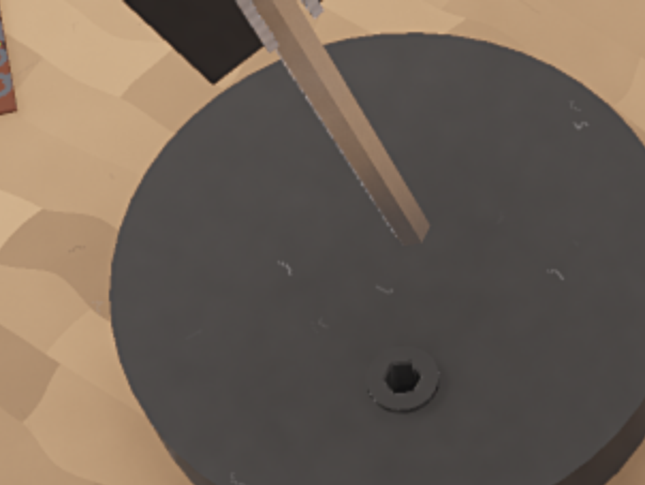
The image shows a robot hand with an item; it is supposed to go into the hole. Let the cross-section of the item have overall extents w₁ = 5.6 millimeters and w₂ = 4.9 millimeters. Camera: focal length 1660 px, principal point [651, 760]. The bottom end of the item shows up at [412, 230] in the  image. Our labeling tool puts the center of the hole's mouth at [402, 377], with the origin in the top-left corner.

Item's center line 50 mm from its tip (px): [280, 18]
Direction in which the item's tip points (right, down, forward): [0.17, 0.18, 0.97]
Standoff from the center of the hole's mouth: 30.4 mm
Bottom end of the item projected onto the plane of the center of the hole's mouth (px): [439, 342]
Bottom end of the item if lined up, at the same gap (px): [370, 268]
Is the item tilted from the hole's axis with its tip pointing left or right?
Right
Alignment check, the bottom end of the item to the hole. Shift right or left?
Left
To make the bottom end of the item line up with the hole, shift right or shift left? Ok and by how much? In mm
Left, 7.3 mm
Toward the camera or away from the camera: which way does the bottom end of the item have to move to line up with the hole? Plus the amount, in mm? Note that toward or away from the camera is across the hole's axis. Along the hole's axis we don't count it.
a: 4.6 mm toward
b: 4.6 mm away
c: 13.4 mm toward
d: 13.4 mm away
a
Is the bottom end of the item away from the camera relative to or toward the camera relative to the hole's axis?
Away
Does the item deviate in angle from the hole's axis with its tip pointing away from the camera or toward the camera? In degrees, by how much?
Away, 3.8 degrees
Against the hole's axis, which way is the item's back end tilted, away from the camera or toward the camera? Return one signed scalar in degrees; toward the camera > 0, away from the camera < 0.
3.8
